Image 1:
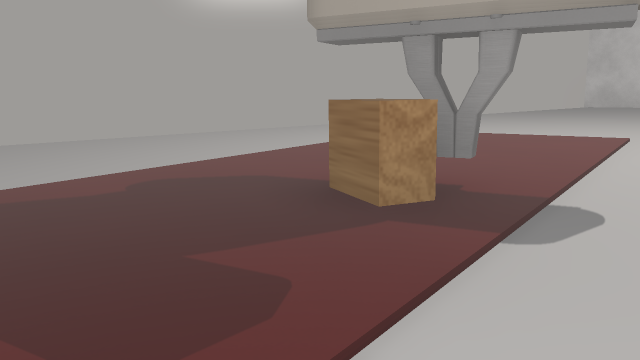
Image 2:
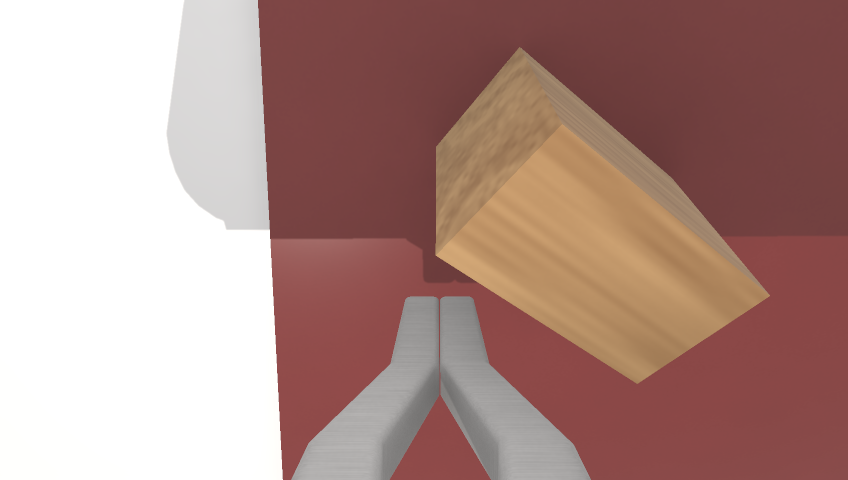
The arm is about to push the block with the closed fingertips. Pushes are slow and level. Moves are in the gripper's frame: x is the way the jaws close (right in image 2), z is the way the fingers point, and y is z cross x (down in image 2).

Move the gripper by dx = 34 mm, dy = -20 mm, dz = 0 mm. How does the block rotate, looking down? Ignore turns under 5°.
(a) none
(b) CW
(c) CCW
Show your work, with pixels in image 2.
The push goes from [439, 315] to [601, 244].
In image 2, it goes mostly right.
The center of mass is at [576, 209]. Projected to the push's height, it's at [568, 192].
The push's line passes below the center of mass.
Pushing right, below the center of mass, turns it counterclockwise.
Answer: c
